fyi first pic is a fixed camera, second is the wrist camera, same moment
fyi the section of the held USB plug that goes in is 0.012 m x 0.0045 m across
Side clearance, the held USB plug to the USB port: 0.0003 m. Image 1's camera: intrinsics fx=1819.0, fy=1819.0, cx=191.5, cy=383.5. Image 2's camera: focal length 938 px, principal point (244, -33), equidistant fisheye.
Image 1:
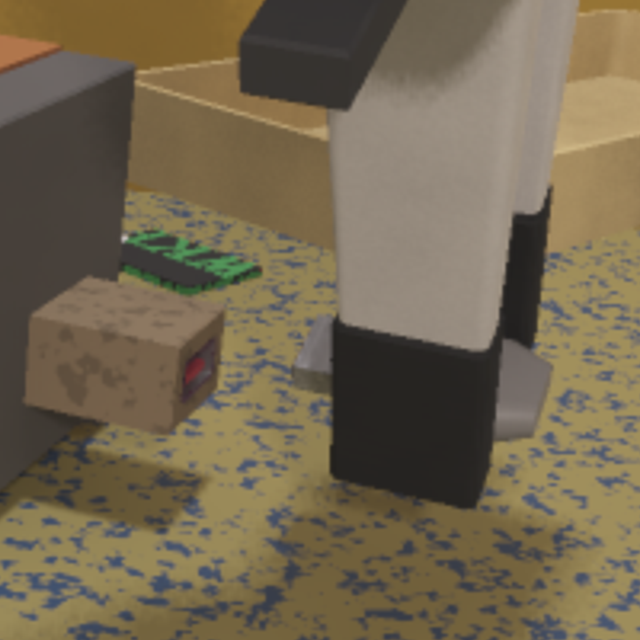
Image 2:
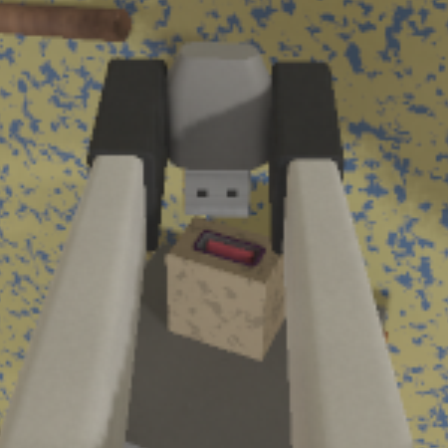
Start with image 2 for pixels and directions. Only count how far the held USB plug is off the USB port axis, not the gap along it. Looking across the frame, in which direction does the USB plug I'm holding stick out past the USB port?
To the left.
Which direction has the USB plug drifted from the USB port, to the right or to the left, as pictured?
It has drifted to the left.
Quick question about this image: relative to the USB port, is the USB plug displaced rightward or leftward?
It's displaced leftward.
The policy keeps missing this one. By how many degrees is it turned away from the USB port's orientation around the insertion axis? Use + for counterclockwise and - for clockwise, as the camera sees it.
22°
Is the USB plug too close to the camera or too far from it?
Too close
